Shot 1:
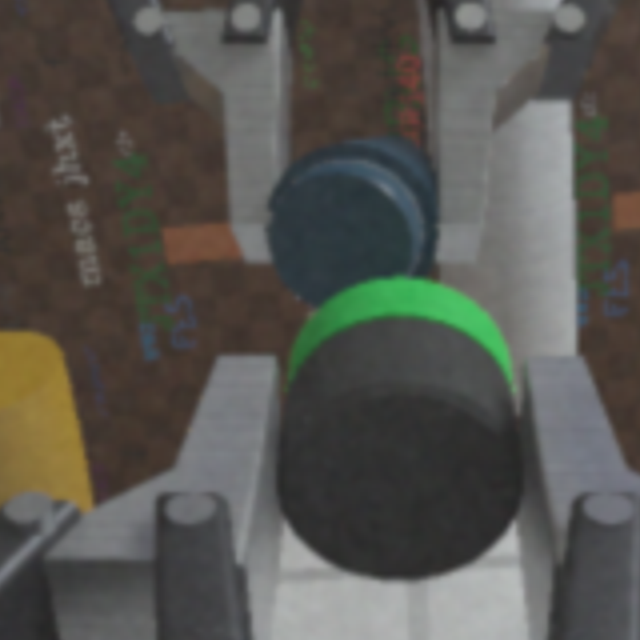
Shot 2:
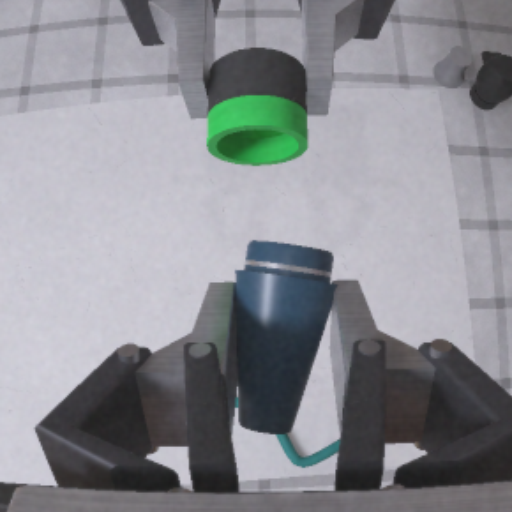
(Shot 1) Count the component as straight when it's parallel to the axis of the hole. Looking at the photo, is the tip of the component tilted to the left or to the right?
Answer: To the left.
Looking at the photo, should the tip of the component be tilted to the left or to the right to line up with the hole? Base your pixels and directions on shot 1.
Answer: To the right.
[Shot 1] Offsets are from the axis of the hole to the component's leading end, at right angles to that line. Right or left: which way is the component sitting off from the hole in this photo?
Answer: left
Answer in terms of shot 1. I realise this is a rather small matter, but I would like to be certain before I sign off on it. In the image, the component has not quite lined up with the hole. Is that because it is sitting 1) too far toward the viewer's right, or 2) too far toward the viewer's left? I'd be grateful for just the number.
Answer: 2
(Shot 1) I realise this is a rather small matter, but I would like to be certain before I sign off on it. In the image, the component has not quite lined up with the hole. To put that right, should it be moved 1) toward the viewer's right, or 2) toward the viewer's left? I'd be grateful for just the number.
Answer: 1
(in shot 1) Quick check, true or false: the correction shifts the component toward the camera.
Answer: False
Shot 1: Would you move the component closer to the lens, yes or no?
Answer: No
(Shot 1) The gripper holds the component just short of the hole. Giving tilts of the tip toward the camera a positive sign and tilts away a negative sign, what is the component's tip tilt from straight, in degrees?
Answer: +9.9°
